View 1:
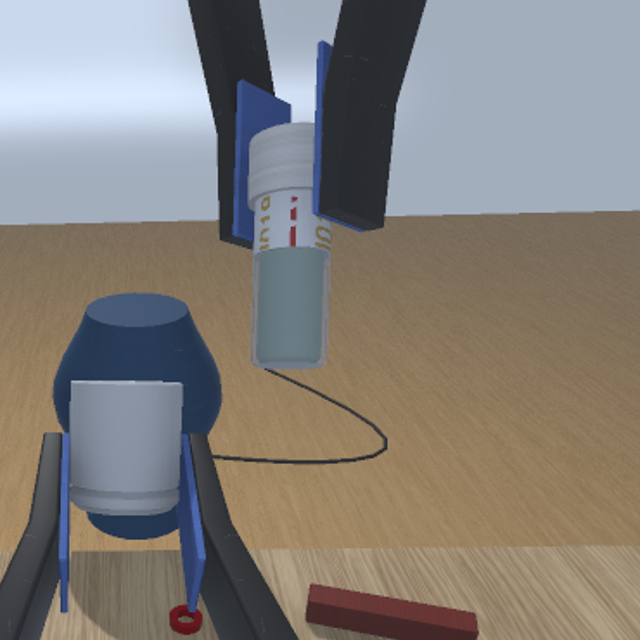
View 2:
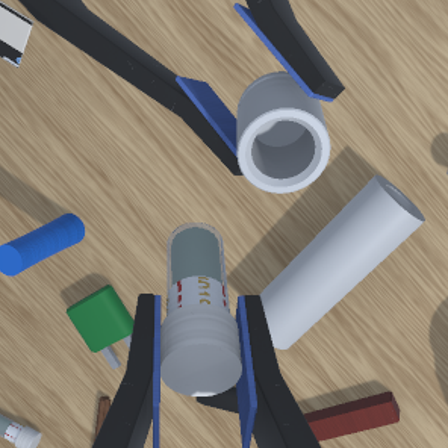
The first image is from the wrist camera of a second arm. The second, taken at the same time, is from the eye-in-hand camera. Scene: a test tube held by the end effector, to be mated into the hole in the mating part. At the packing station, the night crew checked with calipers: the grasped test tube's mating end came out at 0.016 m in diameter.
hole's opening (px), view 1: [126, 381]
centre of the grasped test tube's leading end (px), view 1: [287, 366]
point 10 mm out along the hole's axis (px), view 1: [128, 334]
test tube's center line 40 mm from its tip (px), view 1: [293, 179]
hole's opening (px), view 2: [283, 153]
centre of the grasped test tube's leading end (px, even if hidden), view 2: [194, 242]
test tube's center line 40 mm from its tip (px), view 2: [199, 346]
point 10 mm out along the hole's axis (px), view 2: [285, 171]
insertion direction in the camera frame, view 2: [0.07, -0.65, 0.75]
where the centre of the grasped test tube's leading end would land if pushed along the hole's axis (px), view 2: [195, 234]
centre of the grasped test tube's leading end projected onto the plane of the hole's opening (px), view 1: [286, 385]

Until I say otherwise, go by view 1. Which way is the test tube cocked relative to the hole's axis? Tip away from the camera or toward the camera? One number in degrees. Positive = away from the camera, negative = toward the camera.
-6

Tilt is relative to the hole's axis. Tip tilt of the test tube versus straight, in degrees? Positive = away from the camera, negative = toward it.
-6°
